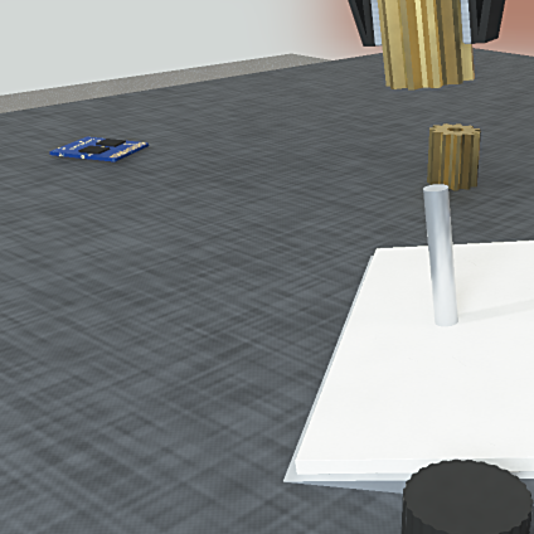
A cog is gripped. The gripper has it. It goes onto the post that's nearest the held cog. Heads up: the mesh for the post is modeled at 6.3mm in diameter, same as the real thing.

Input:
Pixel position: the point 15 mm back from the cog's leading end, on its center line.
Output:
[425, 16]

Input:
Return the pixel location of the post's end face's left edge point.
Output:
[423, 189]

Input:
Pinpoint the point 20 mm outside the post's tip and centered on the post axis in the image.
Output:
[429, 108]

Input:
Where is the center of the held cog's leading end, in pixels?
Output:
[430, 81]

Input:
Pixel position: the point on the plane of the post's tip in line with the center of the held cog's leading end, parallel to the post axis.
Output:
[439, 188]

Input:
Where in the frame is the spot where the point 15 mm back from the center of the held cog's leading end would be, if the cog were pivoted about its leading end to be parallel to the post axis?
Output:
[425, 16]

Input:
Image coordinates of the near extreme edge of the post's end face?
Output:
[436, 191]

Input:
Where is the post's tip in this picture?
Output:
[435, 187]
